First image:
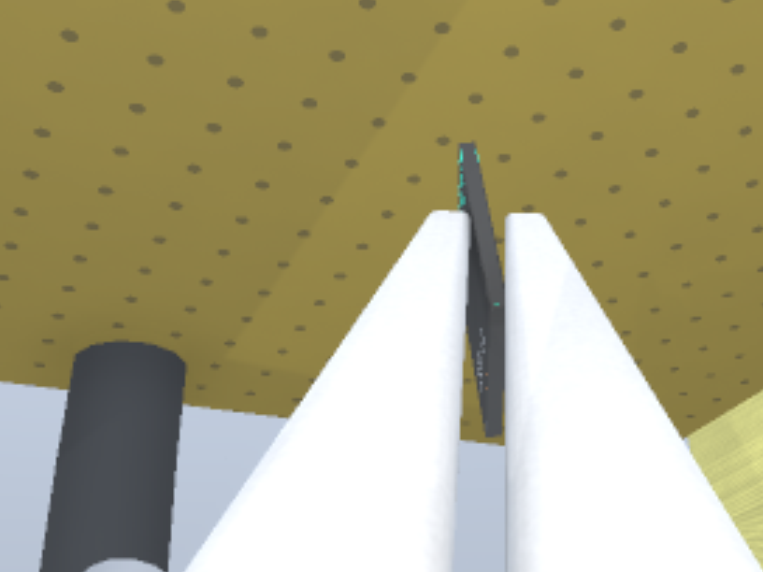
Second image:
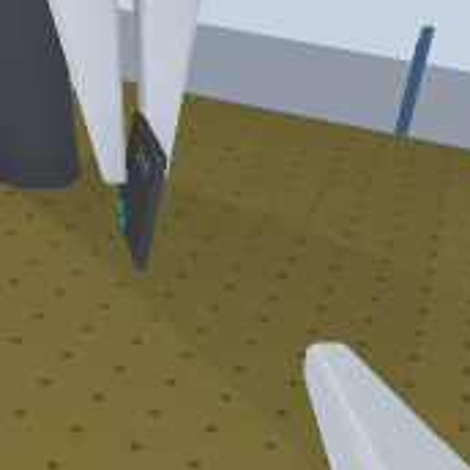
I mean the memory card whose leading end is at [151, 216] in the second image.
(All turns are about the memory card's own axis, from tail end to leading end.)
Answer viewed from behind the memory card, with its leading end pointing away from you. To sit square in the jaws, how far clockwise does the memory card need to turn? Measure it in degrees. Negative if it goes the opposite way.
10
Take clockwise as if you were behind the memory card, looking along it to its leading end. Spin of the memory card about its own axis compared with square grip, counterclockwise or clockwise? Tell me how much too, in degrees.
counterclockwise, 10°
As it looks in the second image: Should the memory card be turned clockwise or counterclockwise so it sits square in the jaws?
counterclockwise
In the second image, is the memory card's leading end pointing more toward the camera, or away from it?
toward
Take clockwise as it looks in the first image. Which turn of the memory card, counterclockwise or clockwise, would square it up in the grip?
clockwise
